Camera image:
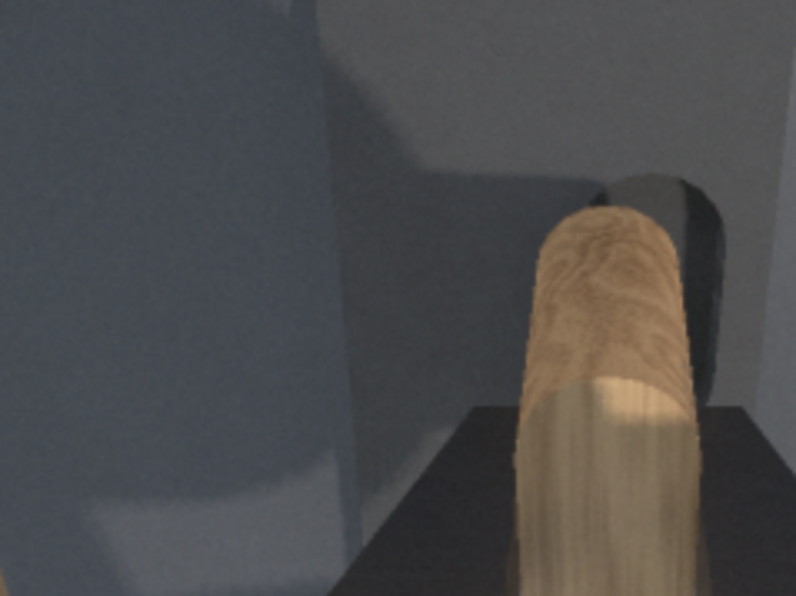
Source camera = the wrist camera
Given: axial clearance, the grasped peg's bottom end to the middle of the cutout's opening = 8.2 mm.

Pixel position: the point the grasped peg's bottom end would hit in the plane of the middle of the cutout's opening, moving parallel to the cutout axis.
(607, 311)

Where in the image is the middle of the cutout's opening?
(647, 313)

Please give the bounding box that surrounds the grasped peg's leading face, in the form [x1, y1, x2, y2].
[537, 207, 678, 463]

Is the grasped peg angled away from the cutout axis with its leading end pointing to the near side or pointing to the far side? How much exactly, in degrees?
0 degrees

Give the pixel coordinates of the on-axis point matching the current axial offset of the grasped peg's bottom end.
(649, 345)

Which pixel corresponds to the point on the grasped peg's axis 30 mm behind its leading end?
(607, 490)

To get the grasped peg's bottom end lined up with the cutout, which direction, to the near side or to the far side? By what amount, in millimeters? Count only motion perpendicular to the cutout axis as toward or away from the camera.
Far side, 0.4 mm

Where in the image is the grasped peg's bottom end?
(607, 343)

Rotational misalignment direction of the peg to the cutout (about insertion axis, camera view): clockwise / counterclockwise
counterclockwise

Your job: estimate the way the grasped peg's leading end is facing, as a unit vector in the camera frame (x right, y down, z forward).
[0.00, -0.52, 0.85]
